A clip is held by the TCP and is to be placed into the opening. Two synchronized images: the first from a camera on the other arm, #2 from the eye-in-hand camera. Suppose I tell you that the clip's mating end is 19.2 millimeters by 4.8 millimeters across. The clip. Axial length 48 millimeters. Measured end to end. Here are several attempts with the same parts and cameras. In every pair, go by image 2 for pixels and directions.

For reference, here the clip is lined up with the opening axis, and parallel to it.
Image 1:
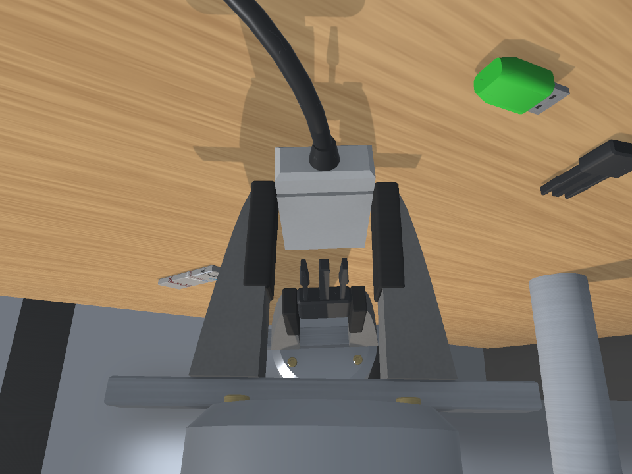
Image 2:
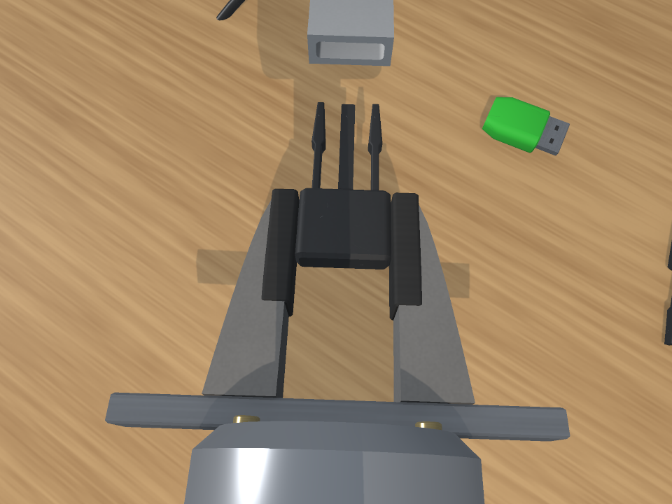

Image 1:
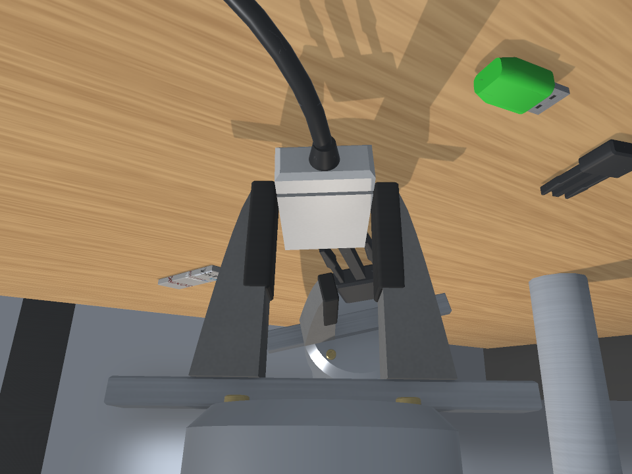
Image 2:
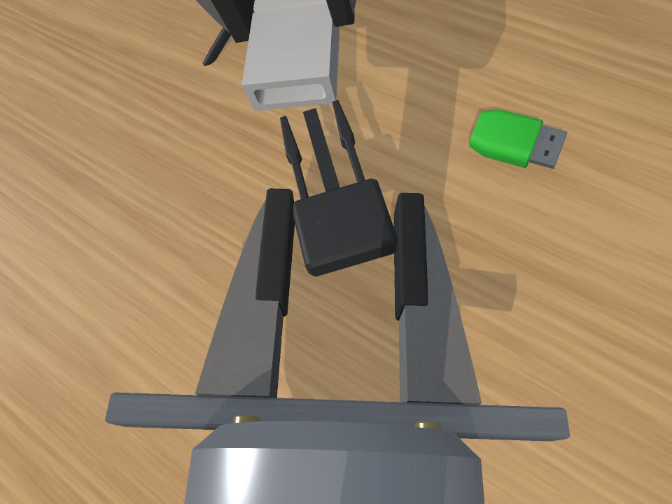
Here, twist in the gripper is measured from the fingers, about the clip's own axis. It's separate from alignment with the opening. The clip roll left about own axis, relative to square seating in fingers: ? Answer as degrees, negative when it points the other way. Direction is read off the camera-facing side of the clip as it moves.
+9

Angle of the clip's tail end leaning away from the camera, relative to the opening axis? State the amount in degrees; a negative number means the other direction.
-5

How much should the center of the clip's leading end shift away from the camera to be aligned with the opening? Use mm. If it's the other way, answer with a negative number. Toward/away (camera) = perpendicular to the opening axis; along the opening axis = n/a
+1.1

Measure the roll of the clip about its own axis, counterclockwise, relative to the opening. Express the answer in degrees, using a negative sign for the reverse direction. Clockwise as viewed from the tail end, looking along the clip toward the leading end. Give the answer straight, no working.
-1

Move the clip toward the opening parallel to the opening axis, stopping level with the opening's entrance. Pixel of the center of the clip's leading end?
(312, 94)

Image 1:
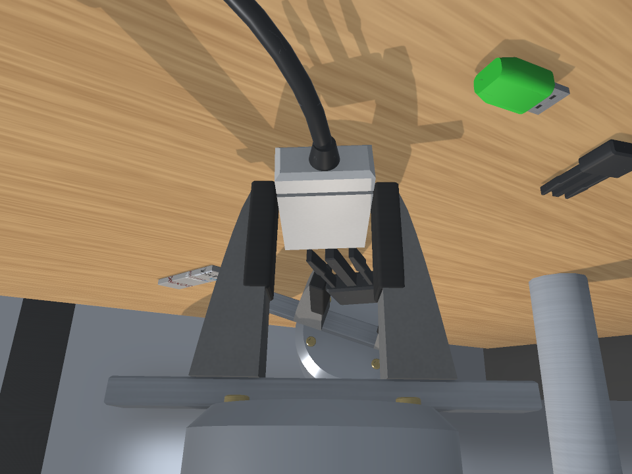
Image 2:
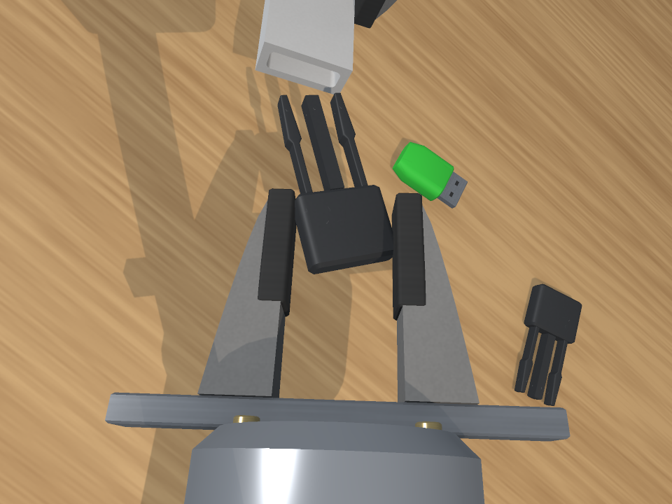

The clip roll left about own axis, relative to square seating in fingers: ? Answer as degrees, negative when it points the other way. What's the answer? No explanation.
-18

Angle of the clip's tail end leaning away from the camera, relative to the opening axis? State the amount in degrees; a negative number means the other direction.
+8

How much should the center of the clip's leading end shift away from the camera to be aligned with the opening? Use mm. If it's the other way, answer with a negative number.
+0.9

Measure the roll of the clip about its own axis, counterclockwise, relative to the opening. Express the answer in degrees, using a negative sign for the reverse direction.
+5

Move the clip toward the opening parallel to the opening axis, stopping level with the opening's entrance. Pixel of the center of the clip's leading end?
(311, 69)

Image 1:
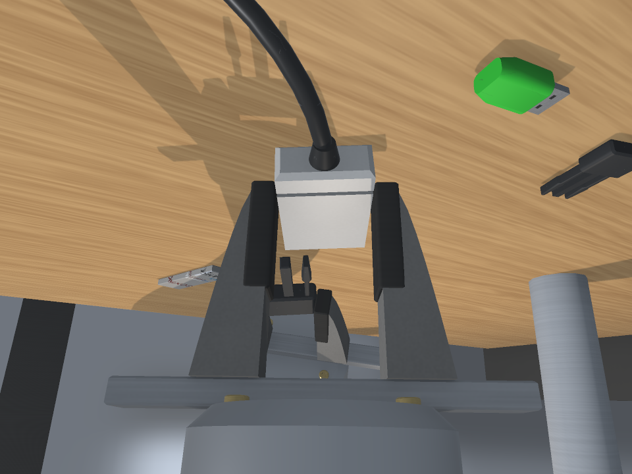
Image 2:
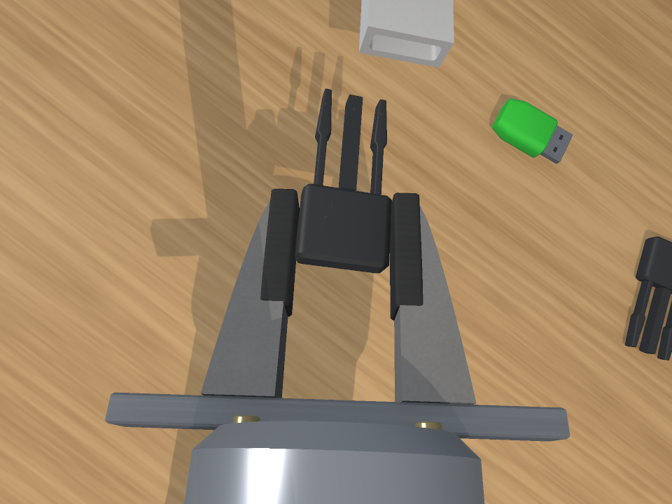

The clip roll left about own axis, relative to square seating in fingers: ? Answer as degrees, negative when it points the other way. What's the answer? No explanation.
-12

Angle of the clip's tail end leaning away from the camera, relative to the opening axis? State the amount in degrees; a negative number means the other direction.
+1

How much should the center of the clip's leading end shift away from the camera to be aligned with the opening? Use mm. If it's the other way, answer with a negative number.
+3.1

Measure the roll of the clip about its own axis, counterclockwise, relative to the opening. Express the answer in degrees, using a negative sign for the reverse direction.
-1

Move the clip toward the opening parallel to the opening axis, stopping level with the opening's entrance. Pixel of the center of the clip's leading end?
(357, 40)

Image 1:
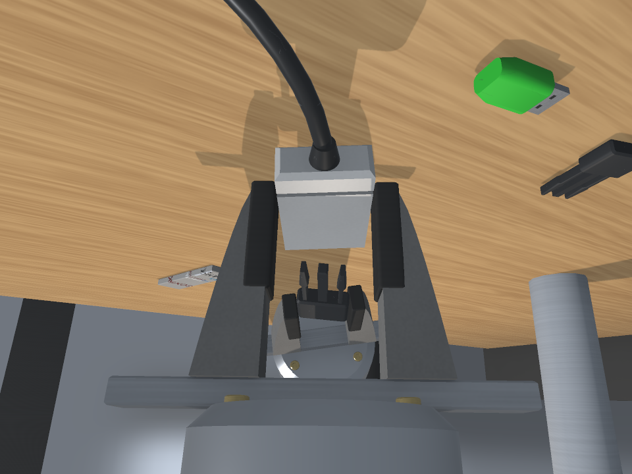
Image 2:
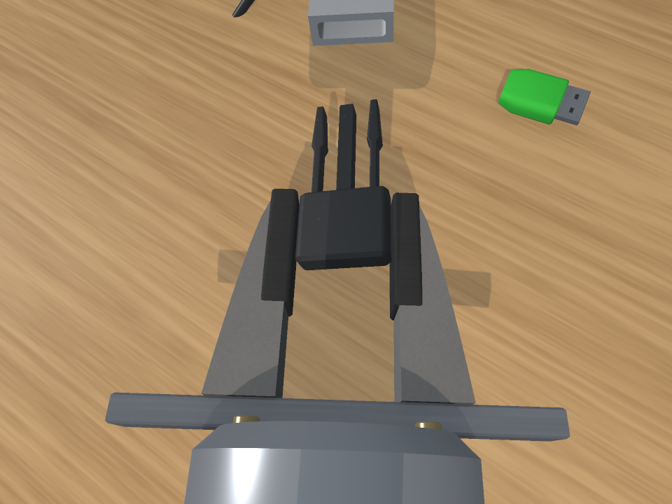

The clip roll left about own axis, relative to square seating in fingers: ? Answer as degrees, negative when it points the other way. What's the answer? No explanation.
+14

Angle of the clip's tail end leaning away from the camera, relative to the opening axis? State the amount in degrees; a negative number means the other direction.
0

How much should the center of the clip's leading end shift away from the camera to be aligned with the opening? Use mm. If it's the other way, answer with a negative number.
-1.8

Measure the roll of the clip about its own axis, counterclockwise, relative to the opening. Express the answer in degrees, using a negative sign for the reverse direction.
+8

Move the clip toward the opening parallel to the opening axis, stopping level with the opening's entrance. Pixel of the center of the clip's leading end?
(350, 34)

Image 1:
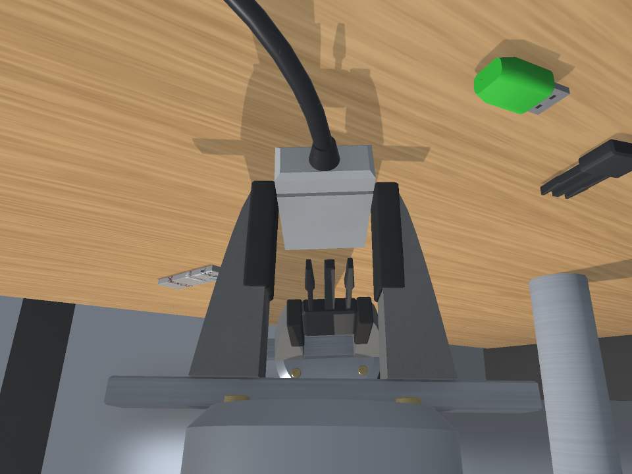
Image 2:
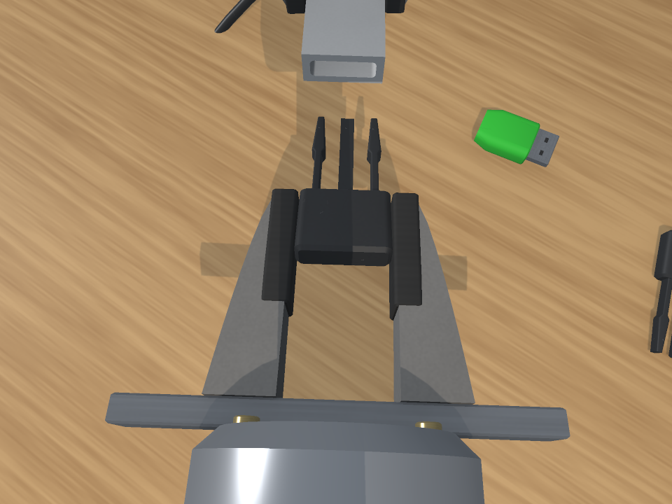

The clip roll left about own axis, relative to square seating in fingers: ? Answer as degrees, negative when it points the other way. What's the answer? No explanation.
0

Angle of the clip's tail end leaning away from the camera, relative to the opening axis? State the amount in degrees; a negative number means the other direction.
-11

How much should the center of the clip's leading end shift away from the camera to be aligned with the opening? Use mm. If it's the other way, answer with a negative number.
+0.3

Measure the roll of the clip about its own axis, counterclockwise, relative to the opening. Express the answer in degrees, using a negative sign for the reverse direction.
0

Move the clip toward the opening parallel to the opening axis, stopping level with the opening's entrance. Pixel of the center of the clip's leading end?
(349, 68)
